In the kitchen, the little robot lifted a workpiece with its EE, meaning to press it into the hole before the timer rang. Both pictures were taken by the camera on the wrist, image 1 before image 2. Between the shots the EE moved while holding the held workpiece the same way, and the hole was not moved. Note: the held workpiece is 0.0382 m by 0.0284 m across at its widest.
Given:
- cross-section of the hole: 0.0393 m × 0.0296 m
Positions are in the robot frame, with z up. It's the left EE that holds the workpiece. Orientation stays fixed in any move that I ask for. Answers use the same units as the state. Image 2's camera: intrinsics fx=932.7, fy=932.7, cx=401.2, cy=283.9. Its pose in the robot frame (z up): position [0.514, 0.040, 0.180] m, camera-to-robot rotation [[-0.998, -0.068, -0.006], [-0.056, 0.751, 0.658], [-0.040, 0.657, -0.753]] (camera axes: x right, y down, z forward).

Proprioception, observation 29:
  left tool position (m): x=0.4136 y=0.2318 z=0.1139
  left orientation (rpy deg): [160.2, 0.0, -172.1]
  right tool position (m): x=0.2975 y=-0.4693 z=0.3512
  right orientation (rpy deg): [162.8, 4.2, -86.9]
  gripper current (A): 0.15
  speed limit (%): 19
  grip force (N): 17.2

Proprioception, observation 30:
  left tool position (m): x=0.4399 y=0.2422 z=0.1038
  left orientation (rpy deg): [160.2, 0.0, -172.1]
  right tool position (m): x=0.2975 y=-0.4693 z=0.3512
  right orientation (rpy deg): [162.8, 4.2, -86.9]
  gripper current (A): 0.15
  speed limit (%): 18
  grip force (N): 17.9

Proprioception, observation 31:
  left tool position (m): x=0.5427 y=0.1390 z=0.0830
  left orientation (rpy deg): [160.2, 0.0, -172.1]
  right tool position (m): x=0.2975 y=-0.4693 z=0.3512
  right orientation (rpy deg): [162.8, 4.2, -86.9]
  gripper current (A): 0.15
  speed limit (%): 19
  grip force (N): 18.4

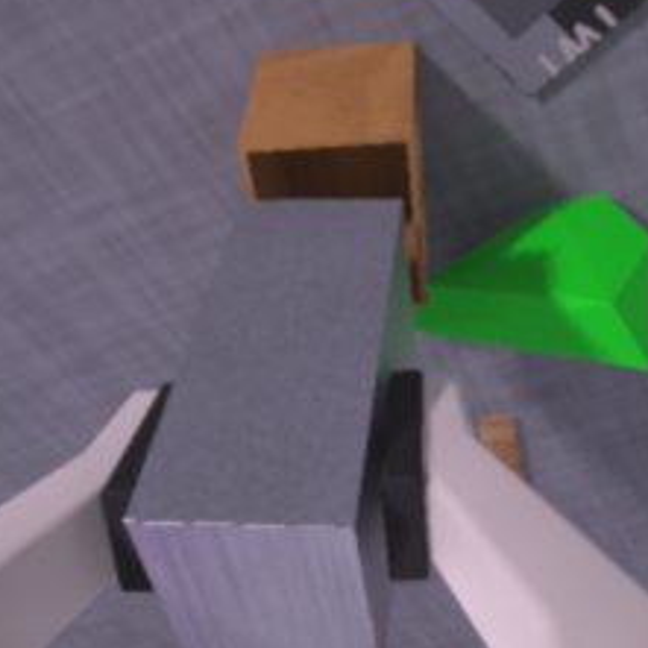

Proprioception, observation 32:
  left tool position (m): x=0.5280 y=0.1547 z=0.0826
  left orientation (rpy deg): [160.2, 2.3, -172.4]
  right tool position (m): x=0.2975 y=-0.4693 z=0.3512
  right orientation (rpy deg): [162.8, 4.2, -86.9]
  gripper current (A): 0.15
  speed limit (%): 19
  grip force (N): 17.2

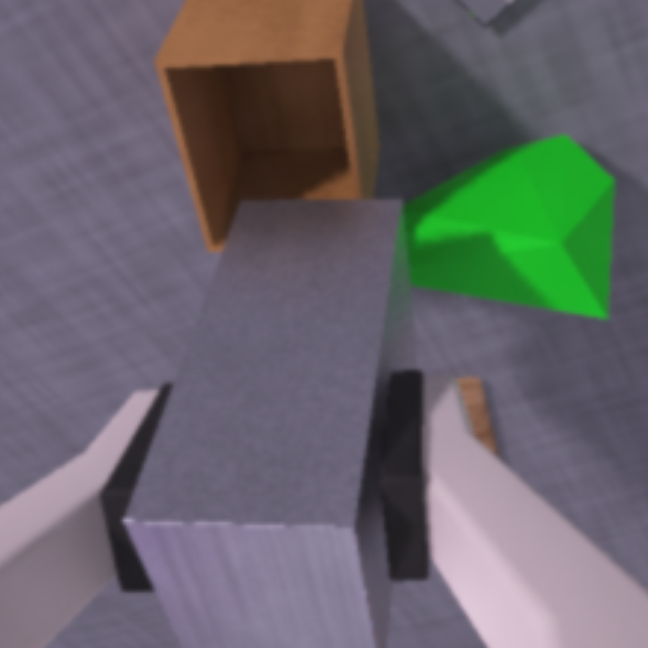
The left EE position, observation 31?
x=0.5427 y=0.1390 z=0.0830
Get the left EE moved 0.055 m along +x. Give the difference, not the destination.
x=0.0550 y=0.0000 z=0.0000
